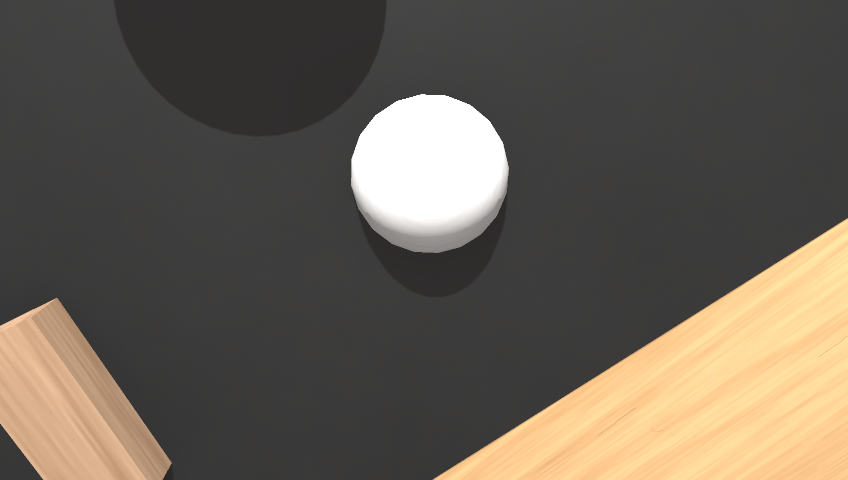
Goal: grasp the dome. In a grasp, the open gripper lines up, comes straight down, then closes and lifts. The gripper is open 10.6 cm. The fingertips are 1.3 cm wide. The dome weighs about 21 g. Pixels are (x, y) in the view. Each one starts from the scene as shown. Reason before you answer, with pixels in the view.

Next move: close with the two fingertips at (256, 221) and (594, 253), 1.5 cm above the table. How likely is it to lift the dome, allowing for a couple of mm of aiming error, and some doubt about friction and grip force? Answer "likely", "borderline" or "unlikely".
Way in: clear.
The fingers overlap it by 0.8 cm from their tips.
They meet a corner or a slope.
That's too steep for friction to hold.
Answer: unlikely

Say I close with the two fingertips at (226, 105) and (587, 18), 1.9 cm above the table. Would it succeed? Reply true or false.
Way in: clear.
Between the pads: nothing. They close 1.3 cm to the side of it.
Answer: false
